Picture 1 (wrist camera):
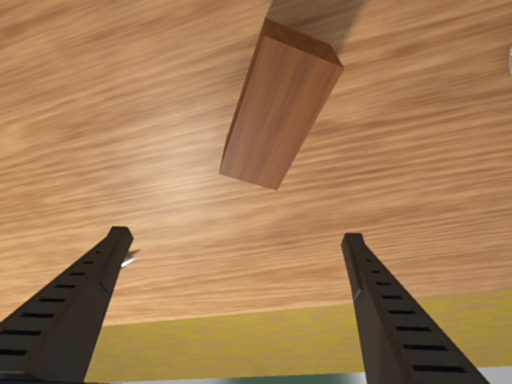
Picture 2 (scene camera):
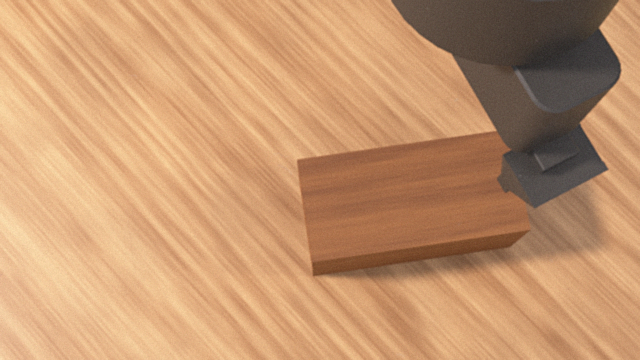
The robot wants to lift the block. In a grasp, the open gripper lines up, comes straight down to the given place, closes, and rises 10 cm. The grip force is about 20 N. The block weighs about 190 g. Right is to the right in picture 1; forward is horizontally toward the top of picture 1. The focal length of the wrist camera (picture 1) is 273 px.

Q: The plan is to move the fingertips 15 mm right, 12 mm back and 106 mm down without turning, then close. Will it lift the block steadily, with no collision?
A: No.

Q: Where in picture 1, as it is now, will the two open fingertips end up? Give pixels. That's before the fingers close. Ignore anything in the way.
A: (210, 129) and (329, 131)

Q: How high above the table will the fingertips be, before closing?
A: 58 mm

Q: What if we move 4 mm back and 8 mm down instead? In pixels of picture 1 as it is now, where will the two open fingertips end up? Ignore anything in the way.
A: (141, 222) and (336, 228)
